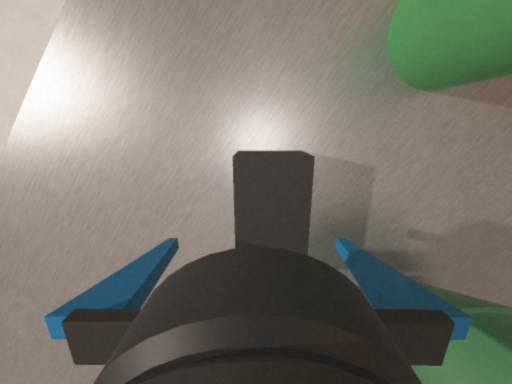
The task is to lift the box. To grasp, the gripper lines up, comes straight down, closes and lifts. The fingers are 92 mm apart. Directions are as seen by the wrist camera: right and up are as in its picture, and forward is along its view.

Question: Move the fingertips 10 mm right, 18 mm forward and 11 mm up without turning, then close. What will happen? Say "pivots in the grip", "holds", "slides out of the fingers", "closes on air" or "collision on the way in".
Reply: holds

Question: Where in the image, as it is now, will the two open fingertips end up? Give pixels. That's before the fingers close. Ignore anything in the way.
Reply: (202, 220) and (341, 220)

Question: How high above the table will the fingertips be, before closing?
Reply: 35 mm

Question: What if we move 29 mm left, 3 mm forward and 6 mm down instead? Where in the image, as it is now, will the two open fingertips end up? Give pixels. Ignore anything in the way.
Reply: (132, 251) and (286, 251)

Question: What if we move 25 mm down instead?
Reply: (178, 286) and (336, 286)

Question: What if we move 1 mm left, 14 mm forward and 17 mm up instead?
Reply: (184, 211) and (327, 211)

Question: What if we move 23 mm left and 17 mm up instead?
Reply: (138, 213) and (296, 212)

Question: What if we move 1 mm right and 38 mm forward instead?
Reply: (198, 231) and (319, 231)

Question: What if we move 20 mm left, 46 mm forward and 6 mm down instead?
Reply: (173, 237) and (289, 237)

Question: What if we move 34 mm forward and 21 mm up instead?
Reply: (195, 204) and (319, 204)
